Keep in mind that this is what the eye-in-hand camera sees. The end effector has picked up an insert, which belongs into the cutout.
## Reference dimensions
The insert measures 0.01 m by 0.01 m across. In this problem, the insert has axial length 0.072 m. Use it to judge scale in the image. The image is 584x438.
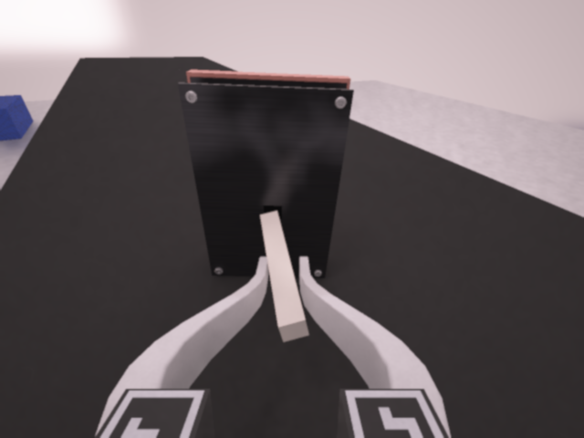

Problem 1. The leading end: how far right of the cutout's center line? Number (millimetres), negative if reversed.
-1.0
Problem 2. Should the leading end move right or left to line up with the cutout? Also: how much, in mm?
right, 1.0 mm
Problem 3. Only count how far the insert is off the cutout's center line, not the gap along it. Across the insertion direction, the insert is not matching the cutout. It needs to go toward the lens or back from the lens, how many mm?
Toward the lens, 1.7 mm.
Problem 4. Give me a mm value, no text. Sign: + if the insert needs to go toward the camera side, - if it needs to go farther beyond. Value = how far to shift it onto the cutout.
1.7
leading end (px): (270, 219)
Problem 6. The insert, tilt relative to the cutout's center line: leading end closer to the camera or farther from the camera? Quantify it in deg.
farther, 2 deg
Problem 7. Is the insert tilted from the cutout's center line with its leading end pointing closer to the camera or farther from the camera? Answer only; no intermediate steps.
farther
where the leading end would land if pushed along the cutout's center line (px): (270, 215)
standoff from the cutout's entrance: 4.4 mm
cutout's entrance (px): (272, 213)
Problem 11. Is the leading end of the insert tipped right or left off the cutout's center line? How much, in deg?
left, 10 deg
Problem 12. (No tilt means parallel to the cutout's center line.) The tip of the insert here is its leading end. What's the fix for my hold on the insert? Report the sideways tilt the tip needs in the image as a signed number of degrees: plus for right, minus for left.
10°
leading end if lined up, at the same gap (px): (272, 217)
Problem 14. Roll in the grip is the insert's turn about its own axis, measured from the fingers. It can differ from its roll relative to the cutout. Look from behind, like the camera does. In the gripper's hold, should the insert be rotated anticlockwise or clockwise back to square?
It should be rotated clockwise by 10 degrees.
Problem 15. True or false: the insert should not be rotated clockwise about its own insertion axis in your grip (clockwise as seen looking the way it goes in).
False
